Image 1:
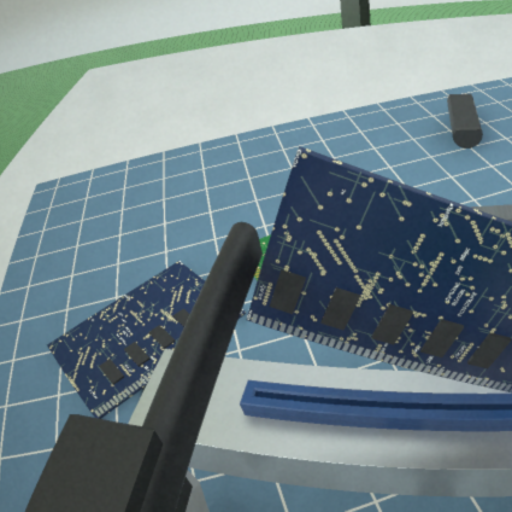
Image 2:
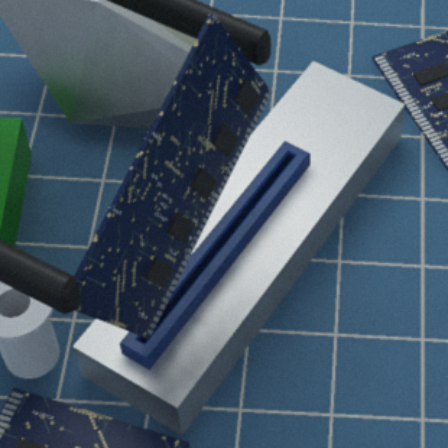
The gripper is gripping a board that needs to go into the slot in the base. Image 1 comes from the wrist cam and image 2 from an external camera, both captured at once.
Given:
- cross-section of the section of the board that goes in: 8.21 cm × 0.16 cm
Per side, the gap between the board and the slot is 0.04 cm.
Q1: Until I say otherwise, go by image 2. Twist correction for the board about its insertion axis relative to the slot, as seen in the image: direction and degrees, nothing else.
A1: clockwise 3.2°
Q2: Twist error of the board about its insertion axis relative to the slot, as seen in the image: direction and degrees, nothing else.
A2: counterclockwise 3.2°
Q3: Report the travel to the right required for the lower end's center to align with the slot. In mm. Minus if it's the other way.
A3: 2.6
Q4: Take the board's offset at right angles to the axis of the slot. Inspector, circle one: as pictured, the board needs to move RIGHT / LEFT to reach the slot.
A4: Right
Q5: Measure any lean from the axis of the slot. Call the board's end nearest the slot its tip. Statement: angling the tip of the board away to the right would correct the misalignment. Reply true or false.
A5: false
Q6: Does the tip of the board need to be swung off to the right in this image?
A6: No.
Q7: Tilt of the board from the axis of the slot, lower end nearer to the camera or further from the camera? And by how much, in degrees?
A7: Further, 19.0°
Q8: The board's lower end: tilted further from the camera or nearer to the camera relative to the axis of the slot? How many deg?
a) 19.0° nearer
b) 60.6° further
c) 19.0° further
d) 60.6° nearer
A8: c
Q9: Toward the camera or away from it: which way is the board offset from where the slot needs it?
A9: Toward
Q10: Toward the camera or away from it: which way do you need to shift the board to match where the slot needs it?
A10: Away
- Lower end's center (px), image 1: (388, 361)
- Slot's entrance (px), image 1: (380, 403)
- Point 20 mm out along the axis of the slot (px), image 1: (374, 362)
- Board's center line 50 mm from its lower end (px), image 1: (464, 237)
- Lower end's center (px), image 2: (209, 212)
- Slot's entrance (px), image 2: (220, 241)
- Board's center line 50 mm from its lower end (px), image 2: (149, 165)
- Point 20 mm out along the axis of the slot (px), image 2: (217, 204)
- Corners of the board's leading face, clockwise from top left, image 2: (265, 96), (269, 98), (152, 333), (147, 331)
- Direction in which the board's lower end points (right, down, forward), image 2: [0.18, 0.26, 0.95]
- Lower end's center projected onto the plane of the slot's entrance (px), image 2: (213, 250)
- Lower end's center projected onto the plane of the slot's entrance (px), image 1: (393, 403)
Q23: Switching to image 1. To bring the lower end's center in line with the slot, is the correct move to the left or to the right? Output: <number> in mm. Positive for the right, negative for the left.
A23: -4.0
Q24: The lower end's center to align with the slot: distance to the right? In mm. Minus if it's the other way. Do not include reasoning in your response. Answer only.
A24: -4.0
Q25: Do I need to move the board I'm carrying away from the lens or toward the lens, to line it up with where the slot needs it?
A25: I need to move it away from the lens.
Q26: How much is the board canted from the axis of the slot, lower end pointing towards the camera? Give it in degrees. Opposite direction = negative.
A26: -7.3
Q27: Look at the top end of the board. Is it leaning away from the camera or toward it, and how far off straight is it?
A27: Toward the camera, 7.3 degrees
